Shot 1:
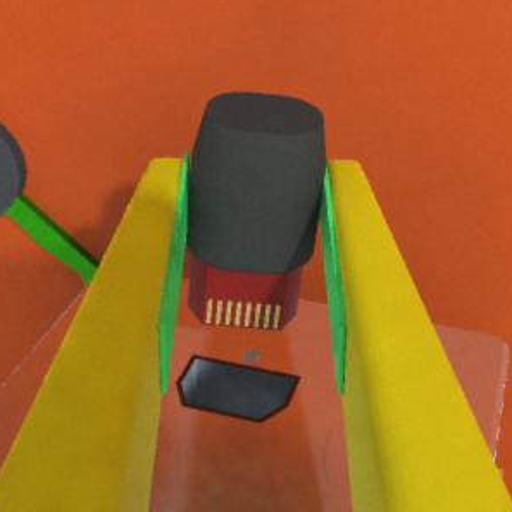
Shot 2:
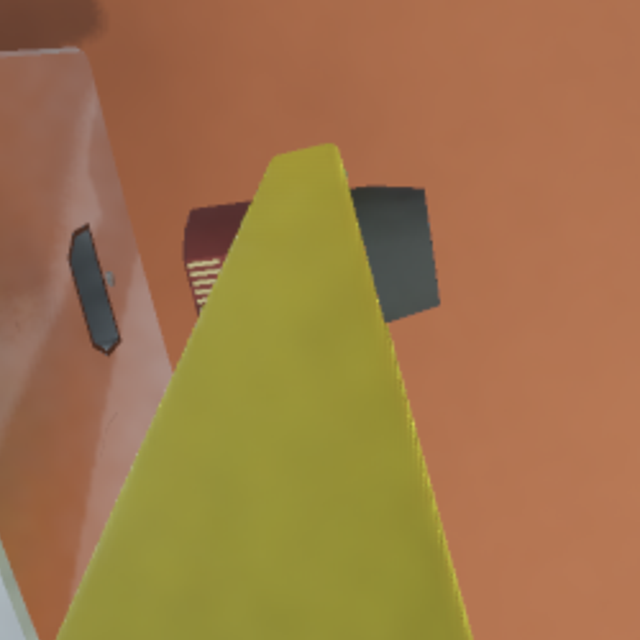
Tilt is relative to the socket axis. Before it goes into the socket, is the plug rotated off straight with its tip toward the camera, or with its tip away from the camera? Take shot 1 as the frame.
It's rotated with its tip away from the camera.
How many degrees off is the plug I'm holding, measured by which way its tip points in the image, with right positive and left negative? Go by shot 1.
-5°
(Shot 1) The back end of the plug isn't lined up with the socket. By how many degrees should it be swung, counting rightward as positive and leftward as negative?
-5°
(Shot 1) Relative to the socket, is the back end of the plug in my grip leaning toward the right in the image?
Yes
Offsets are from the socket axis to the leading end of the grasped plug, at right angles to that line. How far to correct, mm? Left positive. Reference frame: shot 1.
1 mm
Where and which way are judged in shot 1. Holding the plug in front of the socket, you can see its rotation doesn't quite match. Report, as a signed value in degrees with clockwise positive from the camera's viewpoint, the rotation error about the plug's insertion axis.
-17 degrees
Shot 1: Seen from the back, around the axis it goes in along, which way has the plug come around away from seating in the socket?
Counterclockwise
